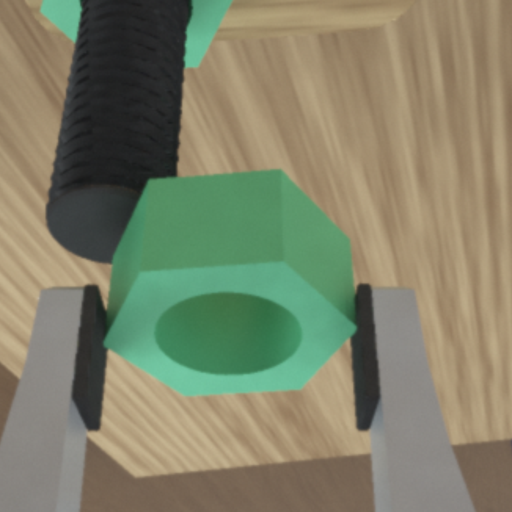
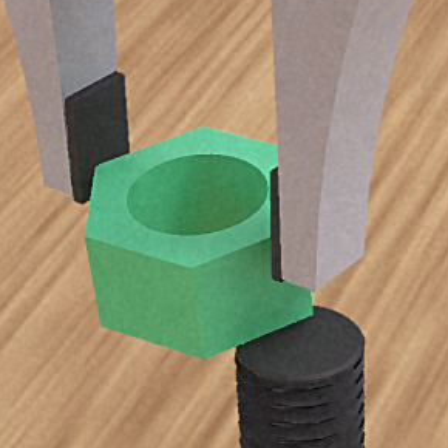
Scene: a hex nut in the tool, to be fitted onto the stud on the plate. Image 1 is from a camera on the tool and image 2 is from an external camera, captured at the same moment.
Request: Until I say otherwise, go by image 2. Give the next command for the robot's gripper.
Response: Tilt the hex nut's back end 3° right and 3° away from the camera, pivoting on its leading end. Shift the hex nut 10.6 mm right and 10.6 mm toward the camera. Then slide it straight on.
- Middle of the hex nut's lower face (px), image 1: x=230, y=246
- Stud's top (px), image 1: x=109, y=231
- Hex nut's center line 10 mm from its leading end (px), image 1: x=228, y=311
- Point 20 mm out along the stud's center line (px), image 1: x=91, y=375
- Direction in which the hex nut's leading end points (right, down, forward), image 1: [0.00, -0.81, 0.58]
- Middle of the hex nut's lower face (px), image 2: x=209, y=285
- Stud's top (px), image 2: x=299, y=339
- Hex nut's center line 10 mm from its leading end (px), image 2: x=200, y=218
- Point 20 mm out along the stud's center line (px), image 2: x=295, y=194
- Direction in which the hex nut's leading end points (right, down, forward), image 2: [0.09, 0.76, 0.64]
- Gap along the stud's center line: 1.2 mm
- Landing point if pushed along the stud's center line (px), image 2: x=209, y=293
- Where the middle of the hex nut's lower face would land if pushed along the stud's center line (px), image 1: x=230, y=238
